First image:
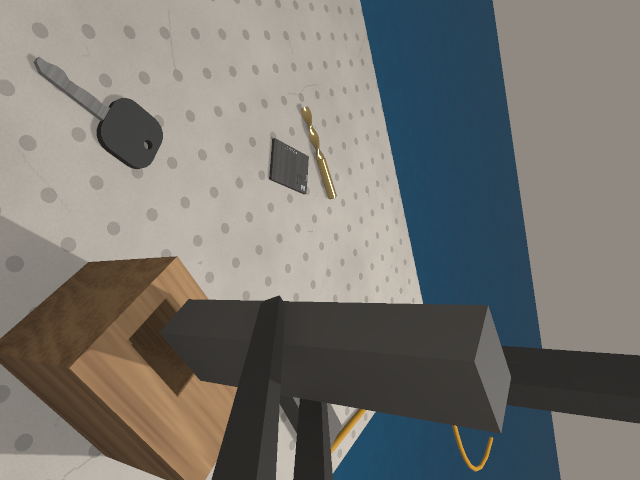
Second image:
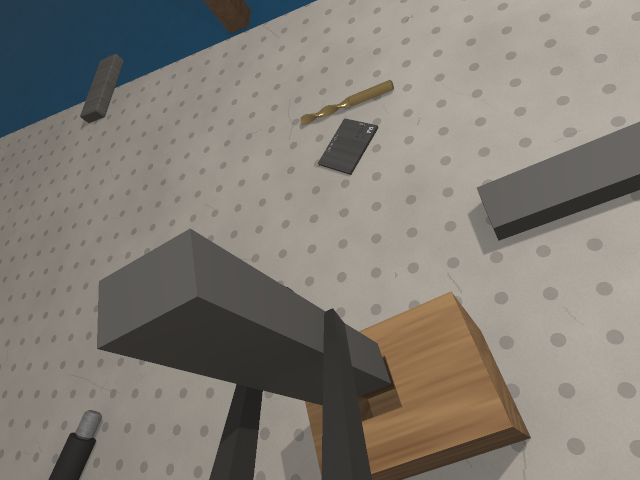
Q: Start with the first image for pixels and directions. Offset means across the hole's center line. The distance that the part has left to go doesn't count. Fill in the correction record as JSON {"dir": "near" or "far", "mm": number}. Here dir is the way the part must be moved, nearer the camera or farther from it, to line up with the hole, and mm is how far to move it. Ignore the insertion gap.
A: {"dir": "near", "mm": 4}

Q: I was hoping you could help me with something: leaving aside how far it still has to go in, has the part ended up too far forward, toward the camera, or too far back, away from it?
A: back

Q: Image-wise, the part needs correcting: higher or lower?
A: Lower

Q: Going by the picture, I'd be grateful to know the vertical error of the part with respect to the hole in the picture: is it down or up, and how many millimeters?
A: Up, 3 mm

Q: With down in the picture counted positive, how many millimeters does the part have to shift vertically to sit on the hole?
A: 3 mm
